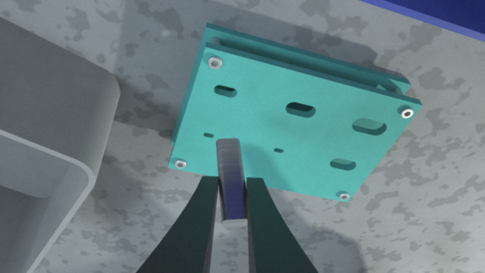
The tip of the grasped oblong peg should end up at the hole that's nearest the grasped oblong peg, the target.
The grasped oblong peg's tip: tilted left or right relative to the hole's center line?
Left

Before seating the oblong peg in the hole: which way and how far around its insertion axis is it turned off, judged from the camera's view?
counterclockwise 16.4°

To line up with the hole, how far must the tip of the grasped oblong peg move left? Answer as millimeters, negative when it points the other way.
0.6

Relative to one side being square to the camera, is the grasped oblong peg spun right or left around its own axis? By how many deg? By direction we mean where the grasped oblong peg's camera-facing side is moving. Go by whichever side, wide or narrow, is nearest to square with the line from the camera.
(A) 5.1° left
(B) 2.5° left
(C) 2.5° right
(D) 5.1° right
D
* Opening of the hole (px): (225, 91)
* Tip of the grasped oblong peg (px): (227, 142)
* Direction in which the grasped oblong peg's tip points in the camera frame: [-0.09, -0.66, 0.74]
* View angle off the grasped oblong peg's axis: 42.5°
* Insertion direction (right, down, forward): [-0.04, -0.67, 0.74]
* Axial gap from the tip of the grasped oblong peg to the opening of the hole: 31.2 mm
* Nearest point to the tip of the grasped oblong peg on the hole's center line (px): (226, 139)
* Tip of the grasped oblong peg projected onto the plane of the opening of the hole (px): (226, 94)
